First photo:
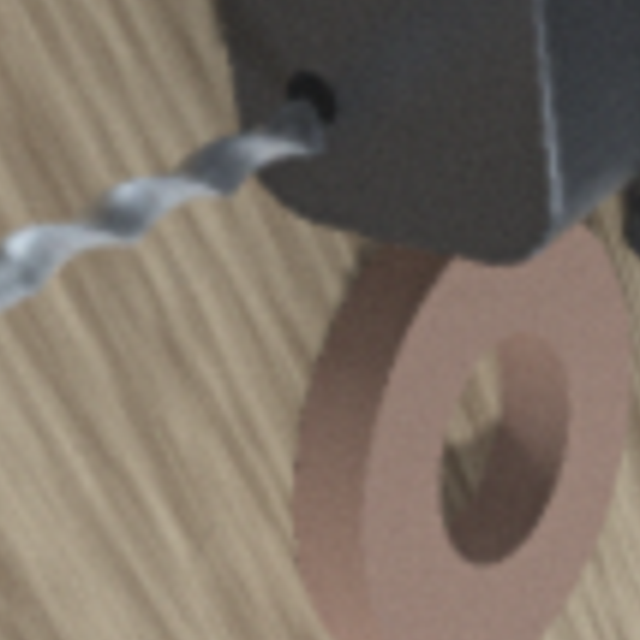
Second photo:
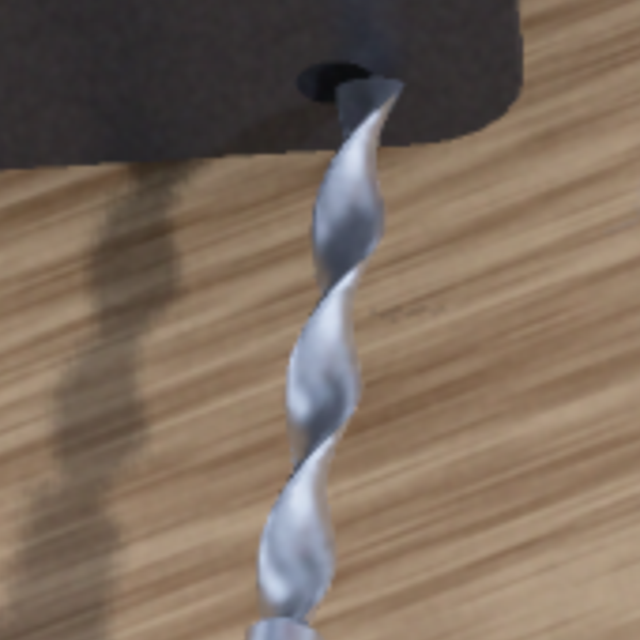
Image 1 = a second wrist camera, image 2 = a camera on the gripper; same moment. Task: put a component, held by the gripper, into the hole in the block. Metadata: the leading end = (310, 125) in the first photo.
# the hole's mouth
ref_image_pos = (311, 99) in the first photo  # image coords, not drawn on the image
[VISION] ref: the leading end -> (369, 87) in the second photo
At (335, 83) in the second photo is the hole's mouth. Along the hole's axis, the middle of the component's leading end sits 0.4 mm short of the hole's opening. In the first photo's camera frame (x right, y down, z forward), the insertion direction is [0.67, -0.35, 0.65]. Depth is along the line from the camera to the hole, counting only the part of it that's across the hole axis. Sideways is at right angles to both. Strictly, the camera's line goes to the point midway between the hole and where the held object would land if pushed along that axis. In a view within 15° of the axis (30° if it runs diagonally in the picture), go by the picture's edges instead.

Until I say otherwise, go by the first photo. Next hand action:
Swing the component's back end 5 deg toward the bottom of the picture and 7 deg to the far side, pivoting on its leading end. Shift the component 2 mm toward the top of the picture and 1 mm to the near side. Then guide it straight in.
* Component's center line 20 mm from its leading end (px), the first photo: (159, 198)
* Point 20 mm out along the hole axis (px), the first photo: (154, 201)
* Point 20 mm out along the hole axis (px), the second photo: (337, 363)
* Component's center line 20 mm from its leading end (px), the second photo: (327, 361)
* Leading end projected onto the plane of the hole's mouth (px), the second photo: (369, 81)
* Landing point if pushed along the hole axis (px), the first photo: (313, 123)
